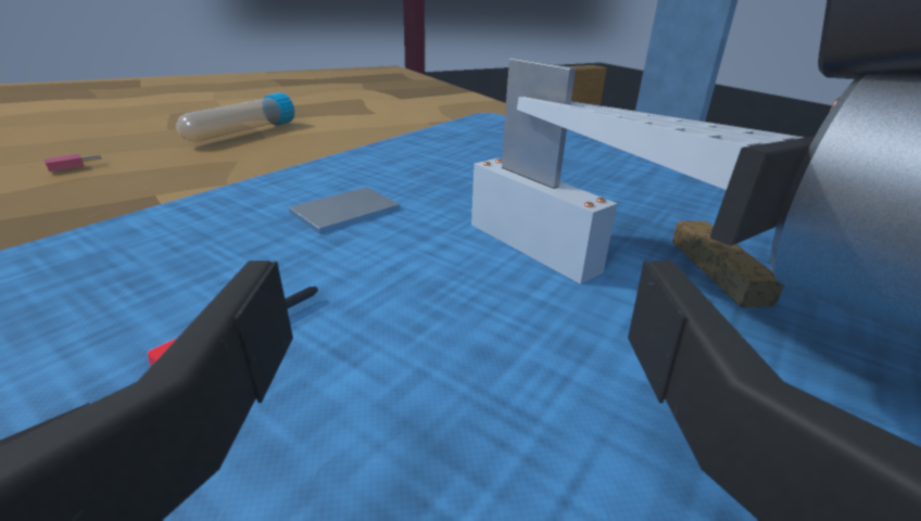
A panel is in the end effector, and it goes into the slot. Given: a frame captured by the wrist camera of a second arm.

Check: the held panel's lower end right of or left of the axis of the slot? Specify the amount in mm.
0 mm

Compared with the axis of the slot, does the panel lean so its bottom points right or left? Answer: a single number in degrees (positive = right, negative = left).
0

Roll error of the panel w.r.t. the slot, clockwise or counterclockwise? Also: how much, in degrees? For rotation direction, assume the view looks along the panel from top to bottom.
0 degrees

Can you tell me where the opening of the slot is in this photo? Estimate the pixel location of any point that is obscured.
[528, 176]

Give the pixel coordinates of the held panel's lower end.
[529, 176]

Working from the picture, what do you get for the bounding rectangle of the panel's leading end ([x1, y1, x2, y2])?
[501, 166, 559, 188]

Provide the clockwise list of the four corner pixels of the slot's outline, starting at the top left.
[500, 167], [506, 166], [559, 186], [553, 188]

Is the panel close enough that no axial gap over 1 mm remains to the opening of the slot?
yes

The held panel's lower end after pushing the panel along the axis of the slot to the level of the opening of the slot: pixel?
[528, 176]

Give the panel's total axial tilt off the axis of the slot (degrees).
0 degrees

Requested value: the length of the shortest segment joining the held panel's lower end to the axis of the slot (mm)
0 mm
